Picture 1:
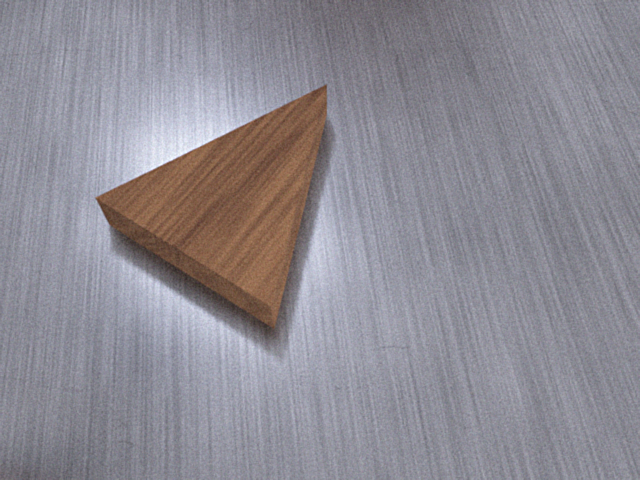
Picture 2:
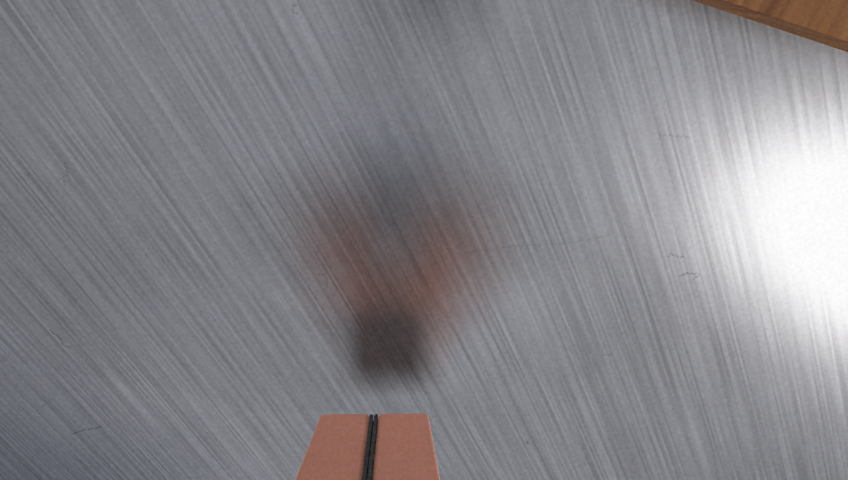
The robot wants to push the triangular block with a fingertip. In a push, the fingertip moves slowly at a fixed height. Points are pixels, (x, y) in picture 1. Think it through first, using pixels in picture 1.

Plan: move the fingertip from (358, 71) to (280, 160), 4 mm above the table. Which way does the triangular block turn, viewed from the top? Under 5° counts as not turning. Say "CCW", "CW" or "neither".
Center of mass: (236, 202)
The line of the push goes through the center of mass.
That leaves almost no lever to turn it.
Answer: neither
